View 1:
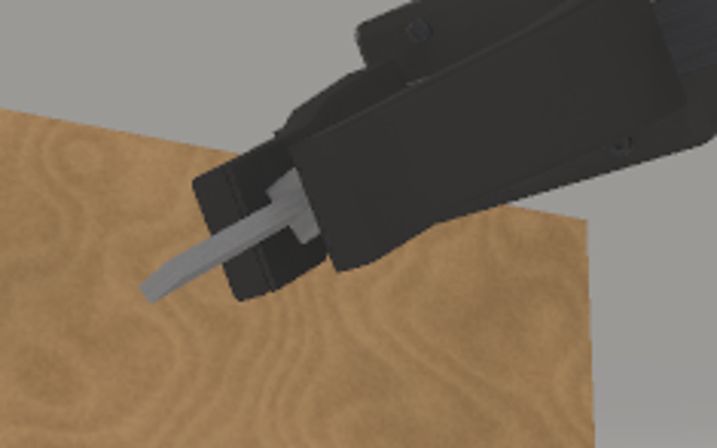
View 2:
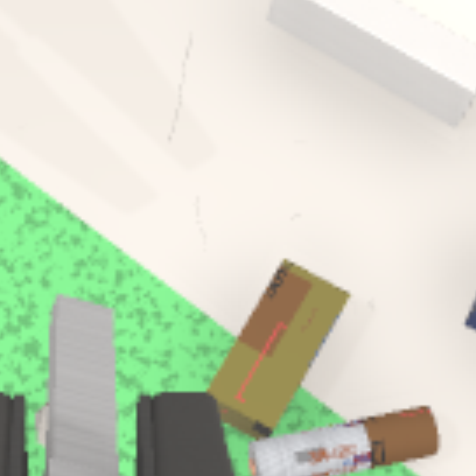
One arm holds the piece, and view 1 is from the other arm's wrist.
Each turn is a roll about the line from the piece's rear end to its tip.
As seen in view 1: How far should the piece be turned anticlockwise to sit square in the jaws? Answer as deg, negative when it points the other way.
-18
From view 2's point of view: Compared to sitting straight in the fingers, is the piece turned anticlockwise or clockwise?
clockwise
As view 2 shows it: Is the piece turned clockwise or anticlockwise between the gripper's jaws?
clockwise
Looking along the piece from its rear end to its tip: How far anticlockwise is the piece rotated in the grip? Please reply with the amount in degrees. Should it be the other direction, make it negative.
-18
